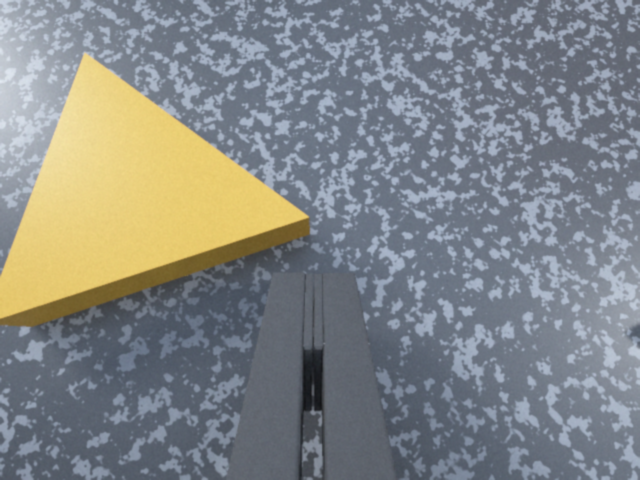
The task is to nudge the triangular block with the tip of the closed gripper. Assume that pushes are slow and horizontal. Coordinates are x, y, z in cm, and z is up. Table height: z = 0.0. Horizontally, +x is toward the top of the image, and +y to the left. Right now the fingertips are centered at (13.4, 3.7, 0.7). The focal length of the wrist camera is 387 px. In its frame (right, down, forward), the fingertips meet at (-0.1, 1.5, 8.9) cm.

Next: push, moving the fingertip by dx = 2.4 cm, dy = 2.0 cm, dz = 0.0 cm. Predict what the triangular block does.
It slides, and turns counterclockwise by about 25° (seen from above).

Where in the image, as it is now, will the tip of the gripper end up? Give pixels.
(233, 207)

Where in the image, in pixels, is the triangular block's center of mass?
(141, 200)

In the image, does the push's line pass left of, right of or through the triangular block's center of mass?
Right of it
